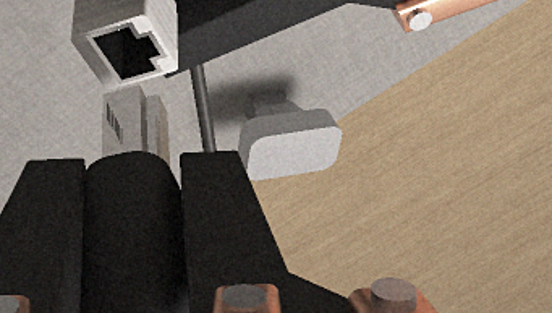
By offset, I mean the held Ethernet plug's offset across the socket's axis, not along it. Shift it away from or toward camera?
Toward
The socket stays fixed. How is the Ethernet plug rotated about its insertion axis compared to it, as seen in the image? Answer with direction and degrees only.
clockwise 6 degrees
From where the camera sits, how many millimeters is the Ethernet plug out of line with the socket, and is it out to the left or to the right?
1.6 mm, to the right
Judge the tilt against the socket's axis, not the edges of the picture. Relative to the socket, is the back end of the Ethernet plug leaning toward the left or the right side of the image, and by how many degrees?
Toward the right side, 2 degrees
